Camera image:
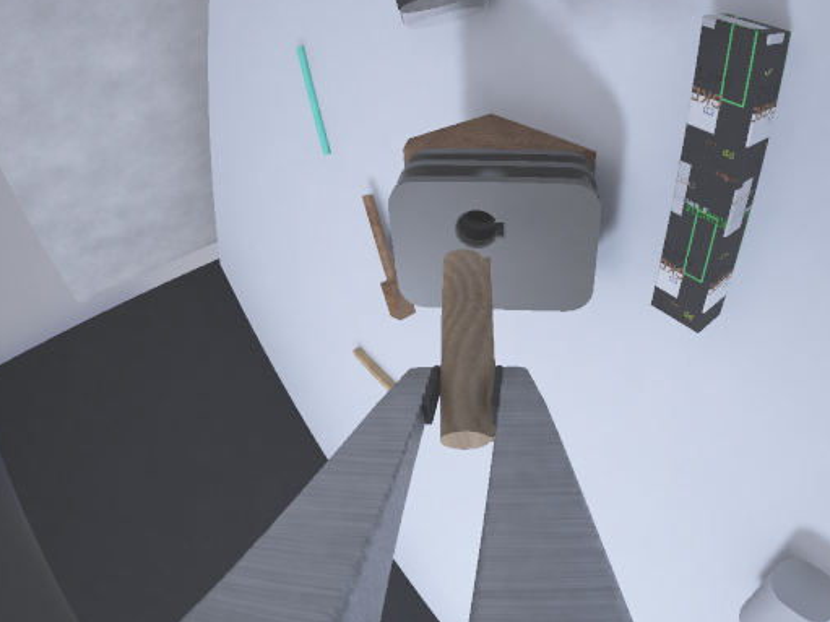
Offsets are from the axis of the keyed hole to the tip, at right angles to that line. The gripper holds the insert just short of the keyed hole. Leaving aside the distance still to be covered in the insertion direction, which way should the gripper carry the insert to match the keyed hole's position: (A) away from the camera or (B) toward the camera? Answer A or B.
A
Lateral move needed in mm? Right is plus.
2.3 mm
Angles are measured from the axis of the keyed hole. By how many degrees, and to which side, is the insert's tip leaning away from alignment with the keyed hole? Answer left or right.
9 degrees, left
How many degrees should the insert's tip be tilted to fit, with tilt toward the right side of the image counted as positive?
9°
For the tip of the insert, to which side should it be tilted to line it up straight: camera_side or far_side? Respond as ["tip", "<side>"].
["tip", "far_side"]
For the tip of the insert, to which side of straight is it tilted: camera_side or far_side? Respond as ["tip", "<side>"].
["tip", "camera_side"]
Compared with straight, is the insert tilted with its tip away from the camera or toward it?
It's tilted with its tip toward the camera.
